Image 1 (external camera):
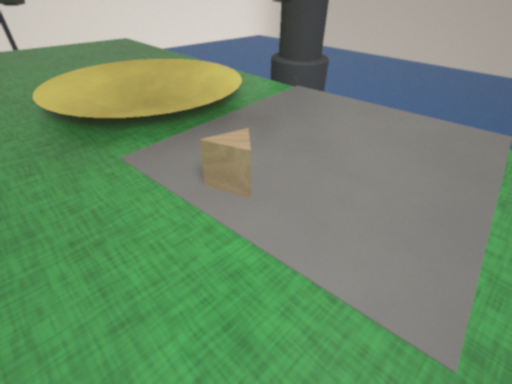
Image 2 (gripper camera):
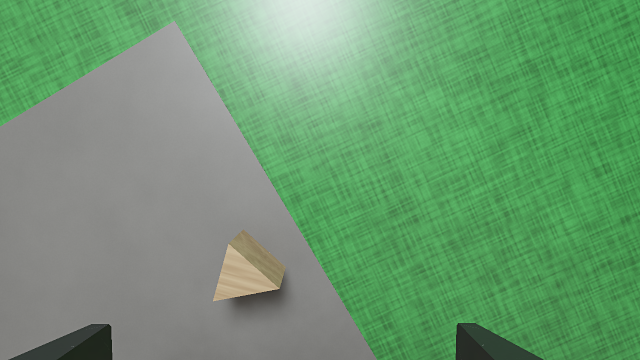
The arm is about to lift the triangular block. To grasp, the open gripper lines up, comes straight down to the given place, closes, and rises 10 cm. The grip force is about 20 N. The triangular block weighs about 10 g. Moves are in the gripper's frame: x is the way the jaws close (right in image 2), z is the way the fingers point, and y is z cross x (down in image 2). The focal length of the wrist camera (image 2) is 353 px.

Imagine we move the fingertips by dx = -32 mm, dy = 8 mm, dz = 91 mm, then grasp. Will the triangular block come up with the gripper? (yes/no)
yes

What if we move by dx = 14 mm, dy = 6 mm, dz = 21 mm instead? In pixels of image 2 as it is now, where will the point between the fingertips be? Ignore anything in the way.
(328, 329)

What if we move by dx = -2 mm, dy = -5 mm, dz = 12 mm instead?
(280, 308)

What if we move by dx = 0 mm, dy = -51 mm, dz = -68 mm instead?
(221, 211)

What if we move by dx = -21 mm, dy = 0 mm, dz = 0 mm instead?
(216, 343)

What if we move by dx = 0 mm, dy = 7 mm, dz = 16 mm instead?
(288, 338)

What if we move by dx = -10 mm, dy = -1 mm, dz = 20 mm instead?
(260, 310)
